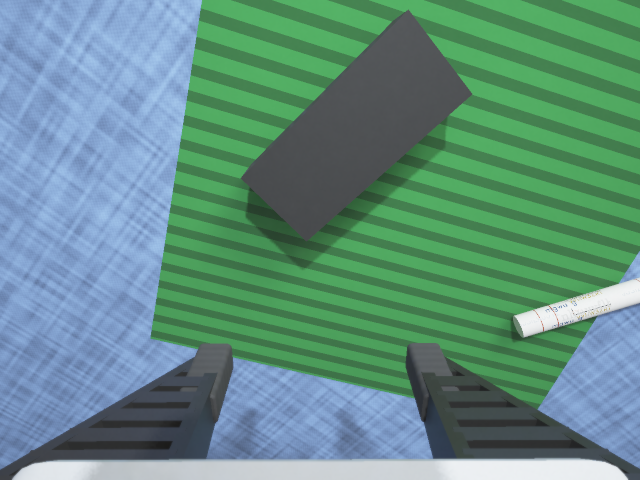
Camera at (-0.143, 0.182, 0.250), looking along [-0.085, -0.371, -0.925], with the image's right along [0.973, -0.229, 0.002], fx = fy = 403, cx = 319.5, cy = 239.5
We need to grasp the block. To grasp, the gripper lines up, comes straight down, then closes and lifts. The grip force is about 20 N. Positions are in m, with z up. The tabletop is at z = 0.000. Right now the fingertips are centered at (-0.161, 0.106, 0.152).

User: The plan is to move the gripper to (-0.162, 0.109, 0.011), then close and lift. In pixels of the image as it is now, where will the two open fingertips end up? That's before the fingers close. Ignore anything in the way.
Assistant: (274, 206) and (358, 205)

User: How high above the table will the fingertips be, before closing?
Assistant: 0.011 m

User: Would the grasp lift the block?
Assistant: No.

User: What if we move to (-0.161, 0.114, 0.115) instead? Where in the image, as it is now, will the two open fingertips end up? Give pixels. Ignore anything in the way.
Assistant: (245, 277) and (383, 277)

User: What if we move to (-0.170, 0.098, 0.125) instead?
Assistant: (232, 332) and (372, 331)

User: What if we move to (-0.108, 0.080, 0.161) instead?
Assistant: (427, 415) and (605, 414)

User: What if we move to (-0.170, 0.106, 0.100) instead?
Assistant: (237, 279) and (360, 279)
